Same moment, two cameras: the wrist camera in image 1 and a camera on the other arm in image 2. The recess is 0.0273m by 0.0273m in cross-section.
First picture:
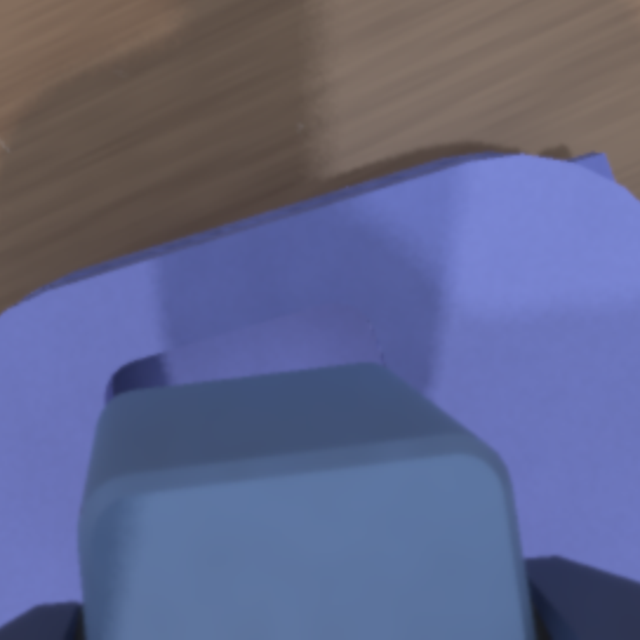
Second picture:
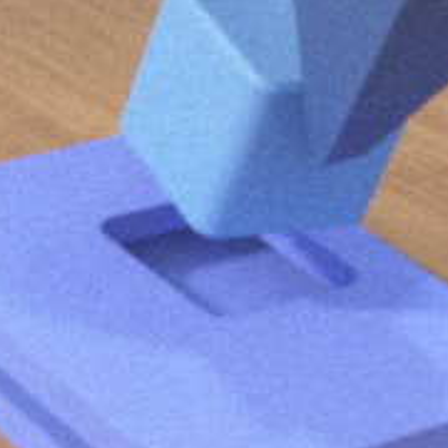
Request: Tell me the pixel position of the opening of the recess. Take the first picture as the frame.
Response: (270, 471)
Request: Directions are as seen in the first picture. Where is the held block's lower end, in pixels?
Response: (265, 535)
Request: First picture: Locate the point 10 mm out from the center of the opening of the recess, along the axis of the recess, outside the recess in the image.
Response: (271, 513)
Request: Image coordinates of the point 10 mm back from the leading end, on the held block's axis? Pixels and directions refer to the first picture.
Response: (283, 587)
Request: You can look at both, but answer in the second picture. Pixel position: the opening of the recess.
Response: (228, 250)
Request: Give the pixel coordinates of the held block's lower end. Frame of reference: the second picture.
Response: (238, 175)
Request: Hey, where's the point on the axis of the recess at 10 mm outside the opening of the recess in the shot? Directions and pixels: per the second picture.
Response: (245, 186)
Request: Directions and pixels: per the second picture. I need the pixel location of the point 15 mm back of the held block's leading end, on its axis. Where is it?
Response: (275, 82)
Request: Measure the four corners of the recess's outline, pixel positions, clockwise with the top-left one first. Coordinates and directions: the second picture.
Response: (88, 222), (237, 184), (370, 279), (218, 323)
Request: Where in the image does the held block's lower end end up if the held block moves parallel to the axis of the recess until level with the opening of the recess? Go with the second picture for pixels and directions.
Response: (218, 249)
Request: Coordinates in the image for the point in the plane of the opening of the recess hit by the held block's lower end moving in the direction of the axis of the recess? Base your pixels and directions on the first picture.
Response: (264, 484)
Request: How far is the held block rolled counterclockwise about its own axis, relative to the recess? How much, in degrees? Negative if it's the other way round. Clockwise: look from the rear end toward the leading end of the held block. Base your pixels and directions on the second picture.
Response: -11
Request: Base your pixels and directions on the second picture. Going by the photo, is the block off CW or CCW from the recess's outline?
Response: It's off 11° CW.
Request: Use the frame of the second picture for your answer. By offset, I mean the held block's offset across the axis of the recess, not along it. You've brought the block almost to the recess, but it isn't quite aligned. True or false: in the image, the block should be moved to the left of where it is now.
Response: False
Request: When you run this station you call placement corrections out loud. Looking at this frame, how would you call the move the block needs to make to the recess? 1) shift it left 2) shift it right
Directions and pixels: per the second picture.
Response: 2
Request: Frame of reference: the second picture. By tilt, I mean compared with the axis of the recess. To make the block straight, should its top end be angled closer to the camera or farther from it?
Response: It should be angled farther from the camera.
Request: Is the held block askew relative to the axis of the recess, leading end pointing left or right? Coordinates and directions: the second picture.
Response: Left
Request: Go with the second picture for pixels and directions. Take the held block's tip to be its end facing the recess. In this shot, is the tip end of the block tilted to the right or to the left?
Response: It's tilted to the left.
